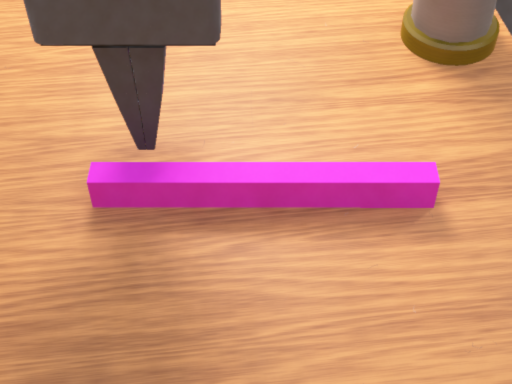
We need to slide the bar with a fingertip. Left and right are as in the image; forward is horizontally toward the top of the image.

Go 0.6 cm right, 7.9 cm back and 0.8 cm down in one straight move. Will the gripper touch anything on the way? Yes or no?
Yes
